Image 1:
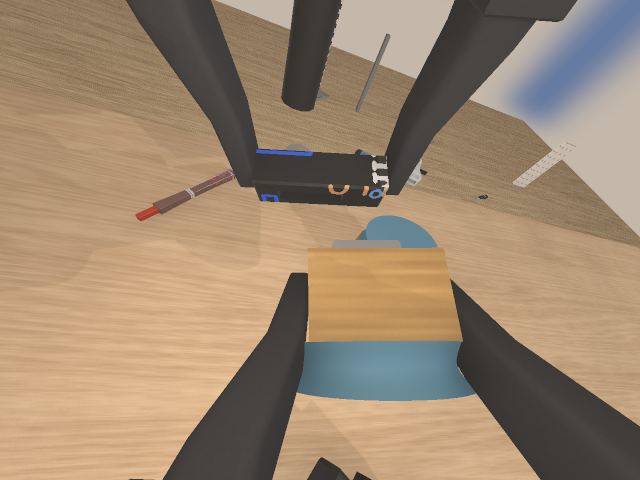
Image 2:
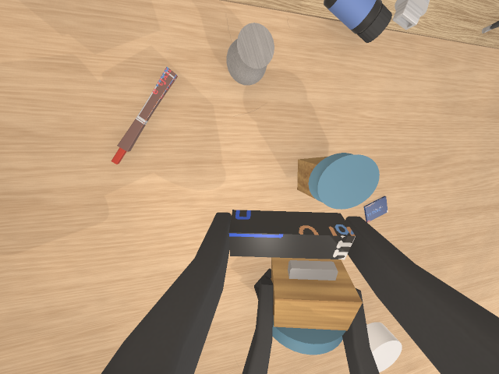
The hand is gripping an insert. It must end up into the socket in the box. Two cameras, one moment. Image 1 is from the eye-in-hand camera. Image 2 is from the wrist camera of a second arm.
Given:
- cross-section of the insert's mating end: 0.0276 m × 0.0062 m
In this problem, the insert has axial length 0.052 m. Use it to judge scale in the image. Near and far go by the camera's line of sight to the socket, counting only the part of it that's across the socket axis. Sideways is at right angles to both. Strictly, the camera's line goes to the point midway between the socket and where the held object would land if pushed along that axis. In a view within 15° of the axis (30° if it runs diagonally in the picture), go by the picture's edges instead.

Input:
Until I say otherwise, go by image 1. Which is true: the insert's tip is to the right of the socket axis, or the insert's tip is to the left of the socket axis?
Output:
Right
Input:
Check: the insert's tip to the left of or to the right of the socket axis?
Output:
Right
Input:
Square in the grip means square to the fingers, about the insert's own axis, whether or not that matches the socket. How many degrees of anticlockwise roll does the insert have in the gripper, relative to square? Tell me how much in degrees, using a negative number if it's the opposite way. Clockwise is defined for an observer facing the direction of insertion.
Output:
0
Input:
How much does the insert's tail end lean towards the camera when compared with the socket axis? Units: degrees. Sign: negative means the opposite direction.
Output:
4
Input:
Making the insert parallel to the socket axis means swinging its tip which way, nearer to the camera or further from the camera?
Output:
Nearer
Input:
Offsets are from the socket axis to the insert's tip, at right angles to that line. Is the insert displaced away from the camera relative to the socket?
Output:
Yes
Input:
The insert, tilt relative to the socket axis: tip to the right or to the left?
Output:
Left
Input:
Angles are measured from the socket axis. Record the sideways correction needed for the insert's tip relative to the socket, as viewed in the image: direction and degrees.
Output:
Right, 3°
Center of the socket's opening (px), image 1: (310, 196)
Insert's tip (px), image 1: (365, 242)
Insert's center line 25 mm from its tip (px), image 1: (370, 303)
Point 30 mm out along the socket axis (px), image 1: (306, 263)
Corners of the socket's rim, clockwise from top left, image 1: (277, 191), (343, 194), (341, 202), (279, 199)
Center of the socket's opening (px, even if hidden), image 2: (276, 244)
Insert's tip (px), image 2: (312, 264)
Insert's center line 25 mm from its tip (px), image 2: (307, 291)
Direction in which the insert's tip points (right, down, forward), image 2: [-0.01, -0.90, -0.44]
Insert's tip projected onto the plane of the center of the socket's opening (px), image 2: (320, 242)
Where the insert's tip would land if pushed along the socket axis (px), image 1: (363, 202)
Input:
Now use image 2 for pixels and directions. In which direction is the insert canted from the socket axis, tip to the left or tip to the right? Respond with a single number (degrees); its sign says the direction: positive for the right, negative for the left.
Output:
-4
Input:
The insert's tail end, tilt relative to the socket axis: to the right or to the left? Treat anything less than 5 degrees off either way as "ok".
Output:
ok
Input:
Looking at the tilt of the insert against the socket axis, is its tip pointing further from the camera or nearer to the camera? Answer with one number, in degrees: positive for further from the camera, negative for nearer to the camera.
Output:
4
